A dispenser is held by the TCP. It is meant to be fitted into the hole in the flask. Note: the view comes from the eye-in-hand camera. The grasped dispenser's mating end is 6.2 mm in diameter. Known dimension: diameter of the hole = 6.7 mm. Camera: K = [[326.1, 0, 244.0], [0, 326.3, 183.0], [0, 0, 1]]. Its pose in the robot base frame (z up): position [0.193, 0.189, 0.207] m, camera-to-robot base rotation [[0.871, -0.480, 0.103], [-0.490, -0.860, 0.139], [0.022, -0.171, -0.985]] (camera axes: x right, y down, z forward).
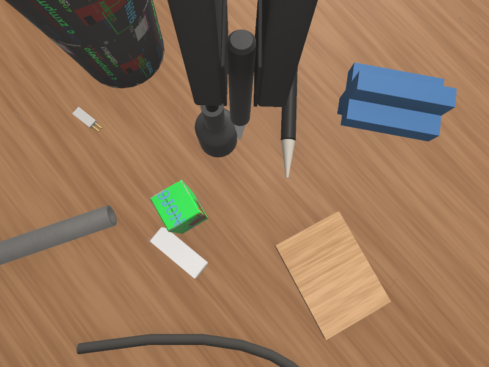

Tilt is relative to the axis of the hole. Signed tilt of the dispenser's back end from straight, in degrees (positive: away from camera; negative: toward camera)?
+4°

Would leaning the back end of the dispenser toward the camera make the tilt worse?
No

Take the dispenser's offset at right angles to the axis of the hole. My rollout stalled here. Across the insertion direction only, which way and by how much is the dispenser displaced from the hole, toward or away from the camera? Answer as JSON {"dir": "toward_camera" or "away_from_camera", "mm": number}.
{"dir": "toward_camera", "mm": 19.6}

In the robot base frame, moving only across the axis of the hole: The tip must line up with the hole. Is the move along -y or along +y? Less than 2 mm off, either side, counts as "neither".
+y

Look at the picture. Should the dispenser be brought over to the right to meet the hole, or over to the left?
left

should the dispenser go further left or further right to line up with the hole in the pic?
further left

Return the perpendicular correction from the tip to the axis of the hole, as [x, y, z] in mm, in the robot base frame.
[-3.0, 22.6, 0.0]

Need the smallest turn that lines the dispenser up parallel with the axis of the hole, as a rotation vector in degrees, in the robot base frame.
[4, -2, 0]

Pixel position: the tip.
[239, 138]

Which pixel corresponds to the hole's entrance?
[212, 105]

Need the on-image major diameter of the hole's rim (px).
14 px

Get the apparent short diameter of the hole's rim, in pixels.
13 px

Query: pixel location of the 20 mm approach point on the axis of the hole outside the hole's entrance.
[208, 87]

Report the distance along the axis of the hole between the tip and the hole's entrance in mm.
4.8 mm

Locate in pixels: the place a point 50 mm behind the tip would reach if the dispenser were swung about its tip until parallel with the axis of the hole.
[240, 90]

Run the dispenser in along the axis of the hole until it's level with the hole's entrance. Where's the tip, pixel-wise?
[239, 141]

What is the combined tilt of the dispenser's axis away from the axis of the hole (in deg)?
4°
